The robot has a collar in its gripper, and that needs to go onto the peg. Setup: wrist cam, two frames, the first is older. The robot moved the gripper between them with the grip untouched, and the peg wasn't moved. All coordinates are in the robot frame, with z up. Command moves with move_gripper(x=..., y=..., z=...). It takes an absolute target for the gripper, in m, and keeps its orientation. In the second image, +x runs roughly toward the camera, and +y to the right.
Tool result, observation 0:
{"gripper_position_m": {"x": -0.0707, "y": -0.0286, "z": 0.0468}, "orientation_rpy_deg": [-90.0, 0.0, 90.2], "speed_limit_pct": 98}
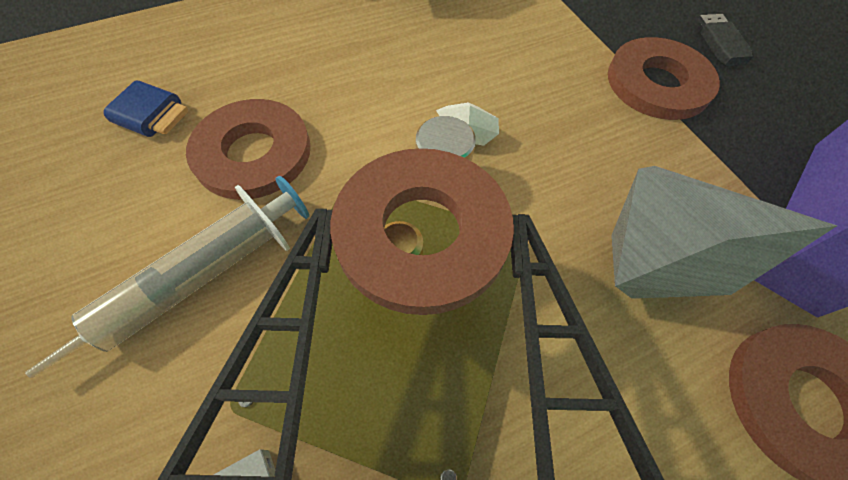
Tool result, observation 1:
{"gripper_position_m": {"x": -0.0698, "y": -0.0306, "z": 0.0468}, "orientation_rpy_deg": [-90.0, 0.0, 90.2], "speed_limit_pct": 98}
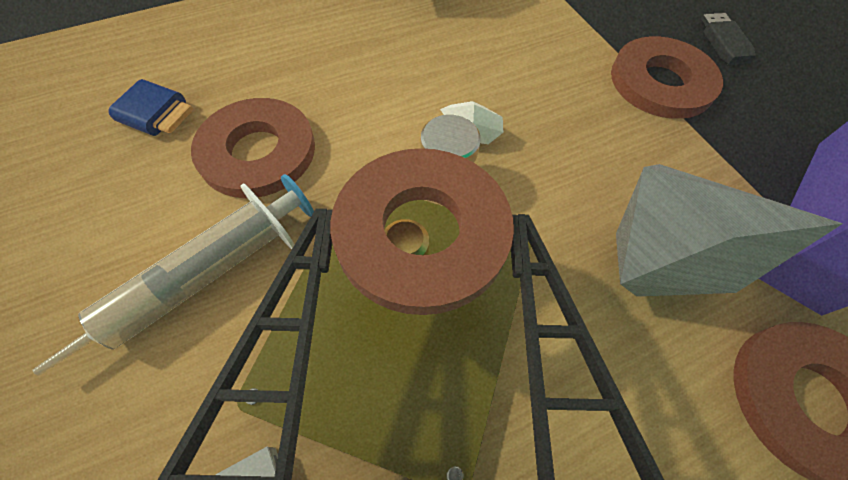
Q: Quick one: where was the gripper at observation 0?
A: {"x": -0.0707, "y": -0.0286, "z": 0.0468}
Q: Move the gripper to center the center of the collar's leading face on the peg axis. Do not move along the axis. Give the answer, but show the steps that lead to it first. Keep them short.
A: Now at {"x": -0.0698, "y": -0.0306, "z": 0.0468}
Move by {"x": -0.0035, "y": -0.0059, "z": 0.0000}
x: -0.0698 - 0.0035 = -0.0733
y: -0.0306 - 0.0059 = -0.0365
z: 0.0468 + 0.0000 = 0.0468
Final answer: move_gripper(x=-0.0733, y=-0.0365, z=0.0468)
